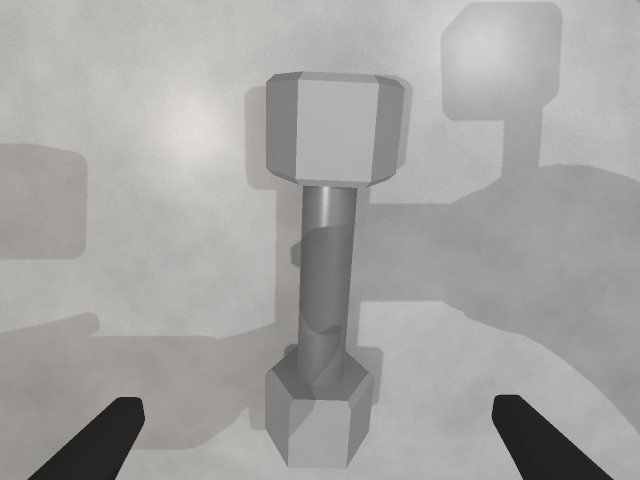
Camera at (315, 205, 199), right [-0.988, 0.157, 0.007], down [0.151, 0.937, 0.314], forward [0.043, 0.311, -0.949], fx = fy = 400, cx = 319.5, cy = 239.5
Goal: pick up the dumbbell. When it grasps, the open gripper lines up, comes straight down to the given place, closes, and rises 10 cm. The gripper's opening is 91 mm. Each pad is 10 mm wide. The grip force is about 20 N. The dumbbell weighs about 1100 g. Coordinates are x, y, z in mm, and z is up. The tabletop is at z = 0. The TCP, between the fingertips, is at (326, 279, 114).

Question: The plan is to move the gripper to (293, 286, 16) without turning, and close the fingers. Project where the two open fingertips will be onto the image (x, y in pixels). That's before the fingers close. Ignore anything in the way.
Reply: (295, 270) and (479, 269)

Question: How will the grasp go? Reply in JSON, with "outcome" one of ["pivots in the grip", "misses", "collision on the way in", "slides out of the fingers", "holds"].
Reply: {"outcome": "holds"}

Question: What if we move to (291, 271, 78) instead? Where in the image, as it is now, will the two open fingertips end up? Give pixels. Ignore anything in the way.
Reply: (283, 301) and (554, 300)

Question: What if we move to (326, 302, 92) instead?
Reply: (191, 418) and (466, 416)

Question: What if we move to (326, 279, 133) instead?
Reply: (107, 473) and (529, 469)

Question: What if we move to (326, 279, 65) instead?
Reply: (197, 316) and (438, 315)

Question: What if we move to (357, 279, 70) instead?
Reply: (110, 336) and (358, 334)

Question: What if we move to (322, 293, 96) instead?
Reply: (194, 403) and (485, 401)

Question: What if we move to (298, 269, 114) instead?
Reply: (240, 363) and (603, 361)

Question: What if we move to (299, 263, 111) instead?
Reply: (236, 337) and (595, 334)
